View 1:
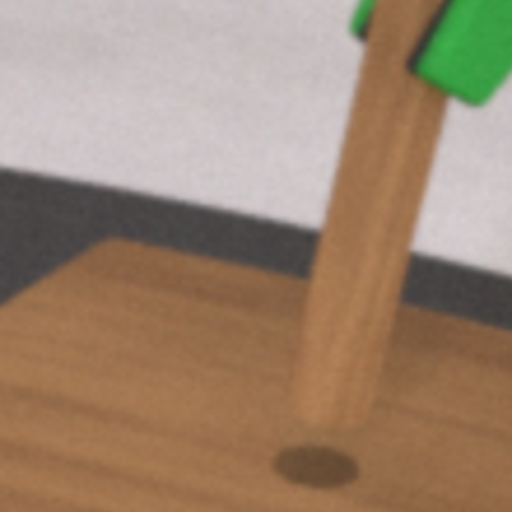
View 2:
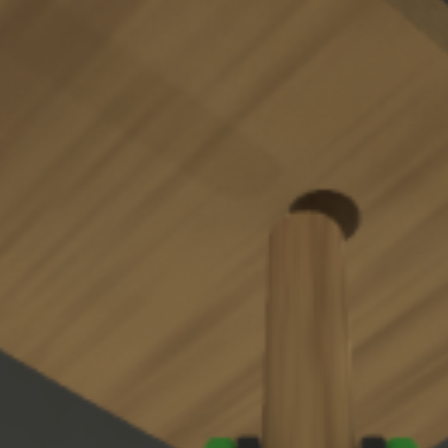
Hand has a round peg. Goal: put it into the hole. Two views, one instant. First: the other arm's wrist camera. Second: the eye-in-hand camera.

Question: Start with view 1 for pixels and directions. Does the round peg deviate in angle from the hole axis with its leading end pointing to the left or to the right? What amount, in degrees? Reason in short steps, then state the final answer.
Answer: Leading end at (324, 407)
30 mm back along its center line: (388, 151)
If it were straight, that would be at (353, 148)
The difference has a component of 35.3 px to the right
At about 9.9 px/mm, that's 35.3 / 9.9 = 3.6 mm
Its rear end leans asin(3.6 / 30) = 7° that way, so its leading end points to the left
So: 7° left
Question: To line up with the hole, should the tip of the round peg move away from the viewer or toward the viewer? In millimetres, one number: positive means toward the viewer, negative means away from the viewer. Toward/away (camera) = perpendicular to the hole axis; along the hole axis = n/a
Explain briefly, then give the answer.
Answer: View 1: leading end at (324, 407), hole at (315, 466)
View 2: leading end at (306, 242), hole at (323, 218)
Let g be the gap along the axis, d the offset away from view 1's camera, and s the offset to the right in view 1
s ≈ 0.2 mm
In view 1 it looks 6.6 mm out along the axis: 0.88 g + 0.48 d = 6.6
In view 2 it looks -2.2 mm across the axis (right is positive): -0.9 d + 0.43 s = -2.2
Solving: g = 6.1 mm, d = 2.5 mm
So: 2.5
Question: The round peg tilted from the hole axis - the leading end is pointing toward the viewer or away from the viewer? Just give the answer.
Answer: toward
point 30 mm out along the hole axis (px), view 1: (343, 212)
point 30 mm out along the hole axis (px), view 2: (325, 395)
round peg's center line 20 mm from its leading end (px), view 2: (307, 345)
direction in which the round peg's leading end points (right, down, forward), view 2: [-0.01, -0.48, 0.88]
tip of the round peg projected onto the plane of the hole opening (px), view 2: (306, 211)
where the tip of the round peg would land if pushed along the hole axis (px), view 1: (319, 455)
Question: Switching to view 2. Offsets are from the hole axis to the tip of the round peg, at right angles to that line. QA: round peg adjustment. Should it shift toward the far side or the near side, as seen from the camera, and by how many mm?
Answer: Far side, 1.3 mm
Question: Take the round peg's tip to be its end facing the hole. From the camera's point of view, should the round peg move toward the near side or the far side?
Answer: Toward the far side.
